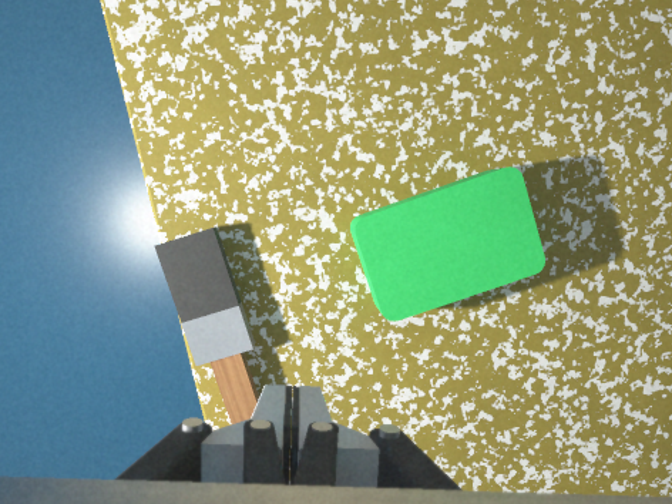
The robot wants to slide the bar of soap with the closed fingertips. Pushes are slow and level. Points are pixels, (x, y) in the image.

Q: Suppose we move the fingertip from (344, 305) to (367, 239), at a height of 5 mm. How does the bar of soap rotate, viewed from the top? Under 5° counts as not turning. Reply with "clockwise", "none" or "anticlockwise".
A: clockwise
